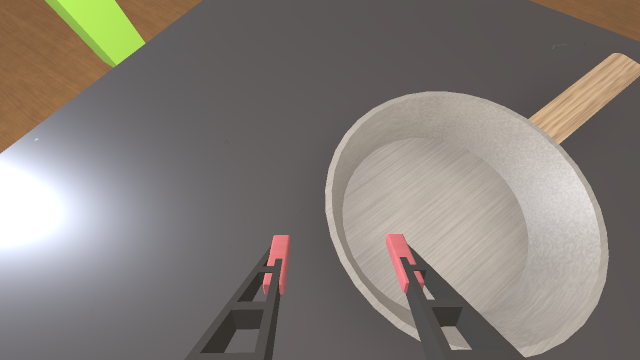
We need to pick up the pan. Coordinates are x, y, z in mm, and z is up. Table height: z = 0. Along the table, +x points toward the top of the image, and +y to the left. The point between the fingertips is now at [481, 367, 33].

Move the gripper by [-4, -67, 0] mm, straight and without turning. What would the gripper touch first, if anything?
The pan
